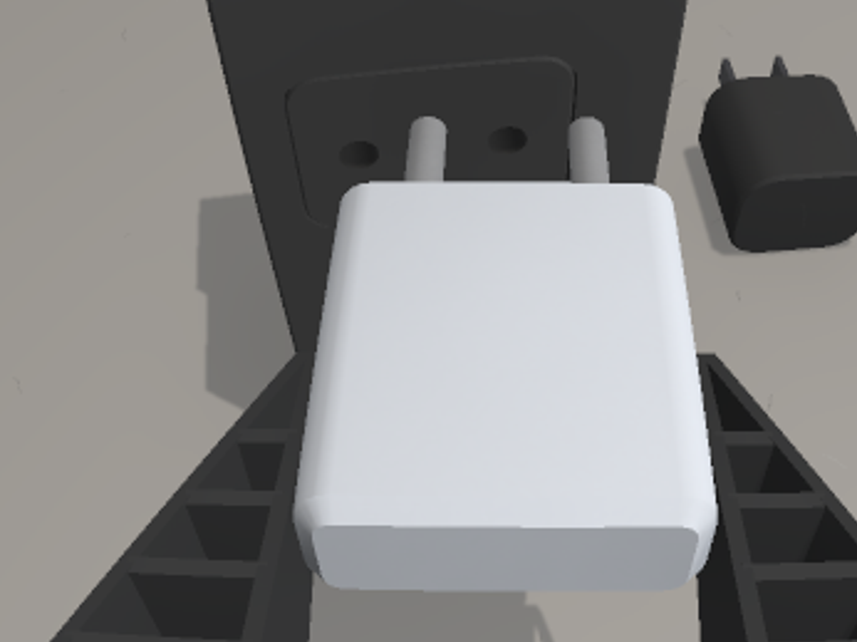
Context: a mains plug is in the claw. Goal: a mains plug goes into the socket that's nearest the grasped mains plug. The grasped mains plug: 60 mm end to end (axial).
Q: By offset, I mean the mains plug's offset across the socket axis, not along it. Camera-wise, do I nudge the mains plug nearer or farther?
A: farther
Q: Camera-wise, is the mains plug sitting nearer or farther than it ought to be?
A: nearer
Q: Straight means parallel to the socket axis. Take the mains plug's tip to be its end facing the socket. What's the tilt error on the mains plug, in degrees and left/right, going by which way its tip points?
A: 7.0° right
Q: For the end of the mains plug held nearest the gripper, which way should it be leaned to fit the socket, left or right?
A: right
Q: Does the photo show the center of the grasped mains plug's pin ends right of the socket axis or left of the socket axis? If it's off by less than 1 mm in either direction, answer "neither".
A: Right
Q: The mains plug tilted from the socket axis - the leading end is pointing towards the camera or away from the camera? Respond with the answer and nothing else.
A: Away
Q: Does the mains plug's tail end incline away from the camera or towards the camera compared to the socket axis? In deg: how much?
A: 10.7° towards
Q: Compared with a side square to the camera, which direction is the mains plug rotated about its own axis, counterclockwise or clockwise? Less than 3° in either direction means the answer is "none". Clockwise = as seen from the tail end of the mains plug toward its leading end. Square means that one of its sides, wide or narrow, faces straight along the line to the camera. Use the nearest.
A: none
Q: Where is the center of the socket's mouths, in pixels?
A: [433, 147]
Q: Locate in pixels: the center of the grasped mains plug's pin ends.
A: [507, 128]
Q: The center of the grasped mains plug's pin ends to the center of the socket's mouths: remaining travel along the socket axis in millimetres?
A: 4.3 mm
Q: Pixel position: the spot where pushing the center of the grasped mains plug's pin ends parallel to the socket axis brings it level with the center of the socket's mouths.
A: [502, 103]
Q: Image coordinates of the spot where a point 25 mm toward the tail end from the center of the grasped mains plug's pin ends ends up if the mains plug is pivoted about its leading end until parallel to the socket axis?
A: [538, 297]
